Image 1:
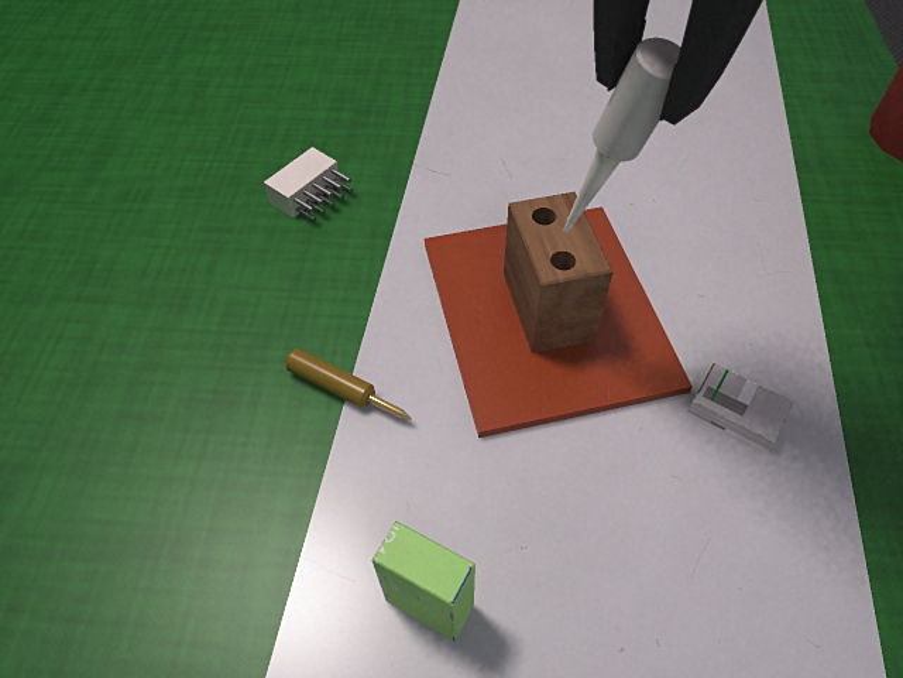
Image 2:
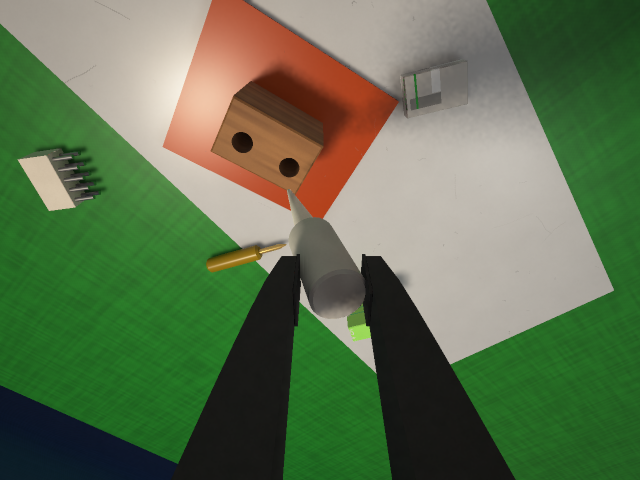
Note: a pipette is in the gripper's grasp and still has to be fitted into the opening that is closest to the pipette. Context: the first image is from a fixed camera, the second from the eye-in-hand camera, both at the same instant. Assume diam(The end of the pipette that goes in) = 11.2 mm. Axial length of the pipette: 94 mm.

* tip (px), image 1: (565, 230)
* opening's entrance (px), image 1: (563, 260)
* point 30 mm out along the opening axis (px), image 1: (571, 213)
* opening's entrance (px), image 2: (289, 167)
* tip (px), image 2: (289, 191)
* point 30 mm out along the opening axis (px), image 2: (284, 188)
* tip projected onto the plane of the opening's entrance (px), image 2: (292, 174)
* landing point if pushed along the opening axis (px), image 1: (559, 267)
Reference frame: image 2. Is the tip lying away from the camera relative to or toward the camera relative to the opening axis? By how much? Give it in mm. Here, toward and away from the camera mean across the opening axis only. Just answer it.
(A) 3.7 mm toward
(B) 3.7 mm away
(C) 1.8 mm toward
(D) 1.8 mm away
B
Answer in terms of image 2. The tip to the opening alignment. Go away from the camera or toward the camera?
toward
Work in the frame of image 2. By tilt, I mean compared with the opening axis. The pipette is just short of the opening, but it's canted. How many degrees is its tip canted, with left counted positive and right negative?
+13°
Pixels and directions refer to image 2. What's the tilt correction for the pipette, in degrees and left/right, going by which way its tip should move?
13° right
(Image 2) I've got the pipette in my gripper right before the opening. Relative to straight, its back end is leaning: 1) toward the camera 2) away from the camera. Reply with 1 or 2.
1
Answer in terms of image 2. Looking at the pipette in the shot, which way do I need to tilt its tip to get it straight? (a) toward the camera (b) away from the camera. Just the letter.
a
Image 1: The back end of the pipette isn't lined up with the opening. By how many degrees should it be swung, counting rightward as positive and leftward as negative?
-13°
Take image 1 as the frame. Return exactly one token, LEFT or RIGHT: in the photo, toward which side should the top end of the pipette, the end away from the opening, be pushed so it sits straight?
LEFT
